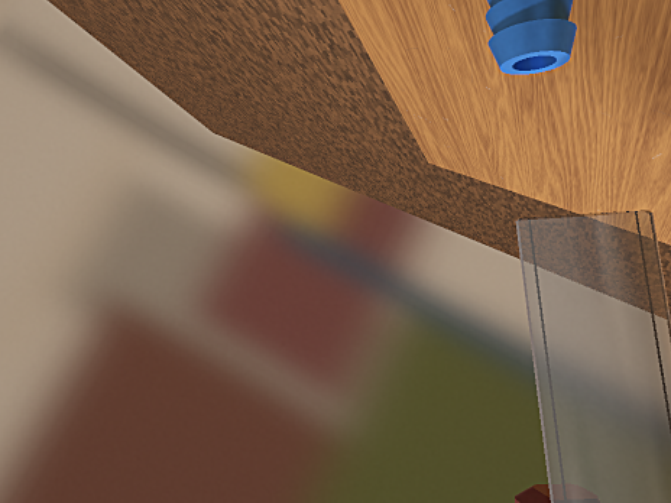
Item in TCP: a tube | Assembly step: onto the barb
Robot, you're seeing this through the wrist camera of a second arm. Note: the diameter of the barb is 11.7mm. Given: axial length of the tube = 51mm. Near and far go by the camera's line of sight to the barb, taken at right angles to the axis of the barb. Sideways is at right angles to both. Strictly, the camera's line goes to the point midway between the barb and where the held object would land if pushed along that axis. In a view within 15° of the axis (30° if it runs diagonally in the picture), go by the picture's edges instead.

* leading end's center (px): (579, 214)
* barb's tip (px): (534, 63)
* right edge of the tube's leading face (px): (651, 210)
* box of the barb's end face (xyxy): [500, 50, 569, 74]
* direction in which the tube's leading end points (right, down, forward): [-0.06, -0.99, 0.16]
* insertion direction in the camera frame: [-0.02, -0.98, 0.20]
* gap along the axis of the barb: 2.20 cm
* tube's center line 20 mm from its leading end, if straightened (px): (601, 382)
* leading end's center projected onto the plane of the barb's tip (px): (559, 51)
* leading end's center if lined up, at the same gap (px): (552, 217)

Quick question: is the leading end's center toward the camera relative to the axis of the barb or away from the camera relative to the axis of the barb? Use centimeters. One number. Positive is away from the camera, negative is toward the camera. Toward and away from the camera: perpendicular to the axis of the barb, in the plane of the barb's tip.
-0.31

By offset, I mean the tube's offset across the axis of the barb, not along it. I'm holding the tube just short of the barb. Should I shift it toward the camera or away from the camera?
I should shift it away from the camera.

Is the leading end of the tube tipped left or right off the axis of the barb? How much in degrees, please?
left, 1°

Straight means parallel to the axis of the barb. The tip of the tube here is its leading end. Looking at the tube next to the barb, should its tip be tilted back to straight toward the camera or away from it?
Its tip should be tilted back away from the camera.
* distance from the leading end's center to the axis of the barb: 0.45 cm
